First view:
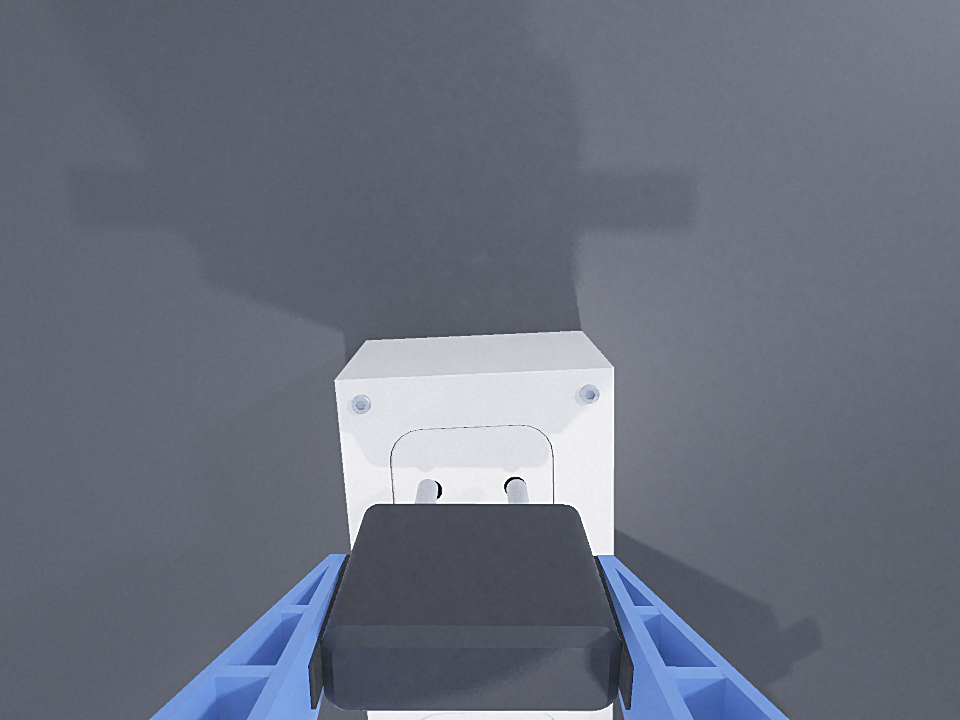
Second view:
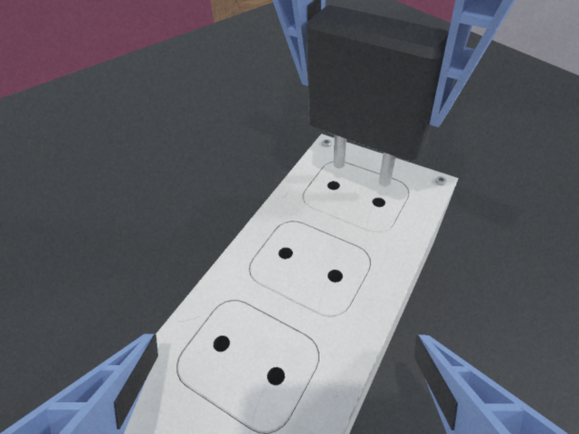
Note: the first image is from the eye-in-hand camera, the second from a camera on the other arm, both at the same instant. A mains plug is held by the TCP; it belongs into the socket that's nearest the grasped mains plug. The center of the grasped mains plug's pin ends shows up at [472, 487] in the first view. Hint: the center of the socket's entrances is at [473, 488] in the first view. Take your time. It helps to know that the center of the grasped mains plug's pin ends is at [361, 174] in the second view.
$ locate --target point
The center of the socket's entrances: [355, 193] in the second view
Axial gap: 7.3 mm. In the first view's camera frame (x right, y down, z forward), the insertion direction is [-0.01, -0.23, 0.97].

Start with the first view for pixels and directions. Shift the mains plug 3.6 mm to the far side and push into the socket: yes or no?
No. Twist the mains plug 3 degrees counterclockwise, as seen from its rear end. Then make that move, and push it straight in.
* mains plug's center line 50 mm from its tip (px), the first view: [471, 645]
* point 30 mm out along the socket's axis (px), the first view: [473, 558]
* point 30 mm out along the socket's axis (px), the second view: [363, 131]
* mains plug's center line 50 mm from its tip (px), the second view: [375, 47]
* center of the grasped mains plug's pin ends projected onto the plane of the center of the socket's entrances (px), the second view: [359, 187]
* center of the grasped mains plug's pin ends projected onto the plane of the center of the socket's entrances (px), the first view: [472, 473]
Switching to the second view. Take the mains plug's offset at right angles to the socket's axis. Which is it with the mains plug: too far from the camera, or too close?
Too far from the camera, 3.5 mm.
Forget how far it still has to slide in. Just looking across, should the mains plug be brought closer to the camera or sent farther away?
closer
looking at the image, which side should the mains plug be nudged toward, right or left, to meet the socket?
left
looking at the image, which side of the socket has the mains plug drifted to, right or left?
right
